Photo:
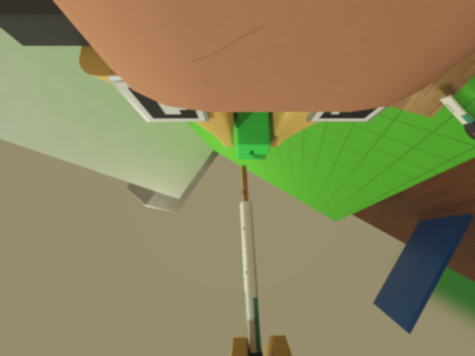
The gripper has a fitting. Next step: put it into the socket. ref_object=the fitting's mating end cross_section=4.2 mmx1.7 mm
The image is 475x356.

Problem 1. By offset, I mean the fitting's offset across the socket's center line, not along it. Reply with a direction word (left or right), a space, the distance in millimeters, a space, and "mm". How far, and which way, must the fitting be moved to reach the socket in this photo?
right 3 mm
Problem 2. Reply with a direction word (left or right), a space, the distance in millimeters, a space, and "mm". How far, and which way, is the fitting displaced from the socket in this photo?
left 3 mm
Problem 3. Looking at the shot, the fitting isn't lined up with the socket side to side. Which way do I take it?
Right
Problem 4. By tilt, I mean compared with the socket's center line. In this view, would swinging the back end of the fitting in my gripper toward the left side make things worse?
No
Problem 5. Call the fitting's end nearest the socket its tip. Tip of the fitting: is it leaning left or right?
Left.
